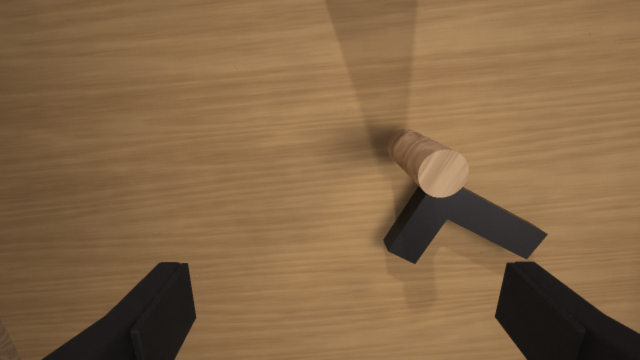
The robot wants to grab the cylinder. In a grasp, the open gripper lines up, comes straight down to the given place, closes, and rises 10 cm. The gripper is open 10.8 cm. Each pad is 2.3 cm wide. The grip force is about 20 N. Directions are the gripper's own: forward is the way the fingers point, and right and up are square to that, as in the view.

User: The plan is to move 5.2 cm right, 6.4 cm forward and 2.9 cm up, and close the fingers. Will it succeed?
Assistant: Yes.

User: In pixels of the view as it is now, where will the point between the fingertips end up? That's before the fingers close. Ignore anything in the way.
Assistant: [436, 163]

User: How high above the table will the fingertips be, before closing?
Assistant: 5.0 cm
